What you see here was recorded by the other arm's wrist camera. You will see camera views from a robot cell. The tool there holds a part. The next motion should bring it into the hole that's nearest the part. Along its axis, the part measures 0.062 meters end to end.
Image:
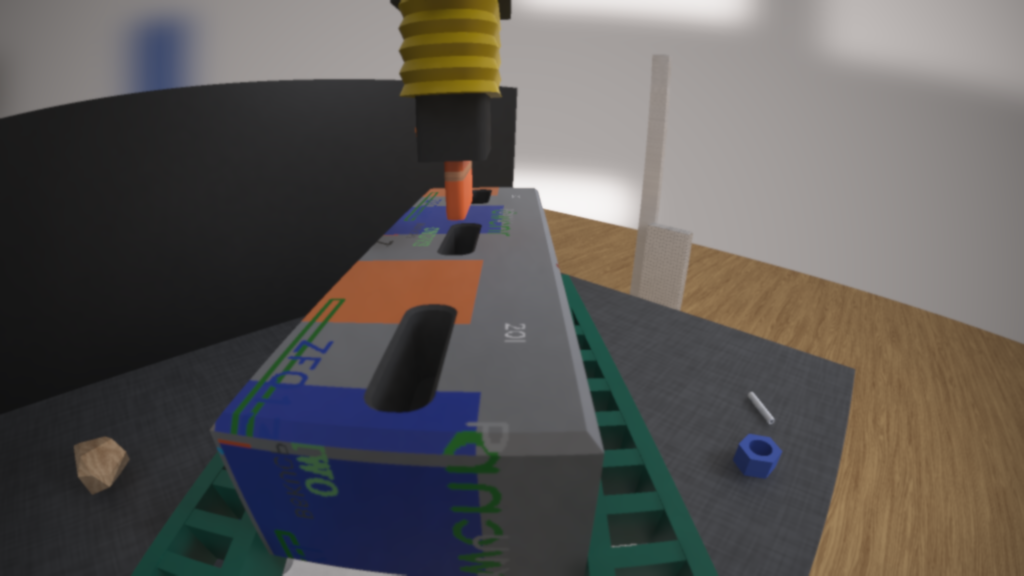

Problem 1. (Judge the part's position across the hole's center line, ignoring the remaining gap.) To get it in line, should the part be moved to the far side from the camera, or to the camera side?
To the camera side, 3.2 mm.
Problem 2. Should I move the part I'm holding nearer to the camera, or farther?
I should move it nearer.
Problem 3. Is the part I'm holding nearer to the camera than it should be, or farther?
It's farther than it should be.
